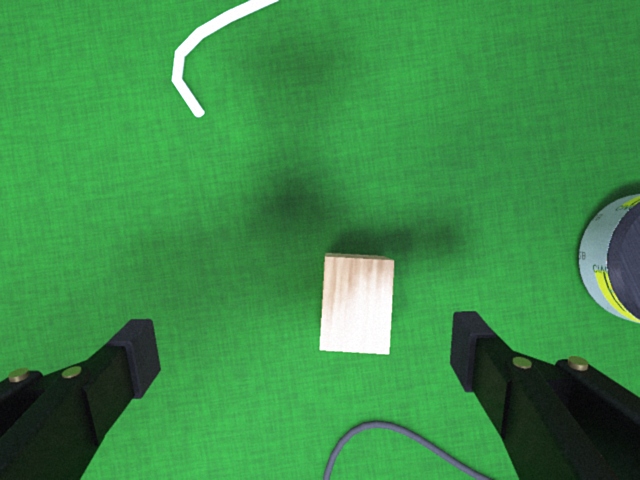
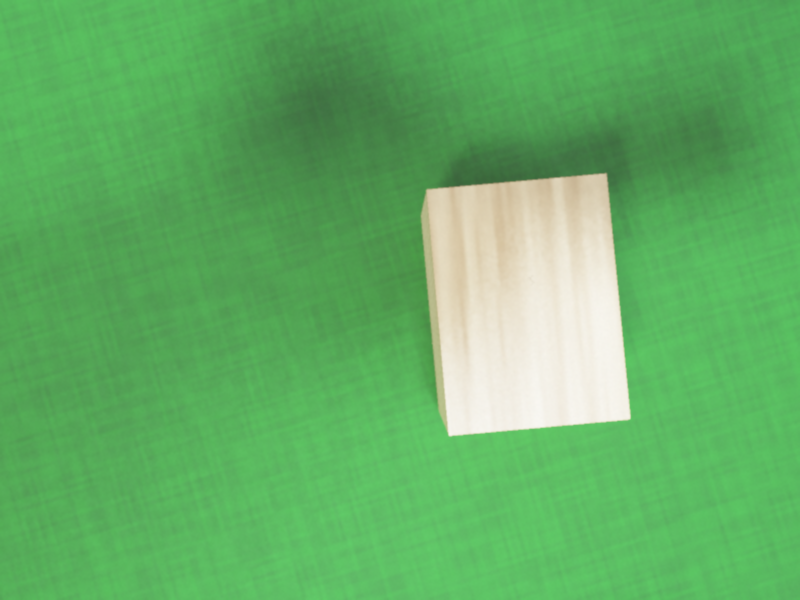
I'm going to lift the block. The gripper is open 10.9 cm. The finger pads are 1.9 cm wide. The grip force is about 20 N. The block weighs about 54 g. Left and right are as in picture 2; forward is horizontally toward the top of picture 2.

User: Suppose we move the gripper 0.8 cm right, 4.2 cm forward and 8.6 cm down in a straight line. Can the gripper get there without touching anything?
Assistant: Yes.
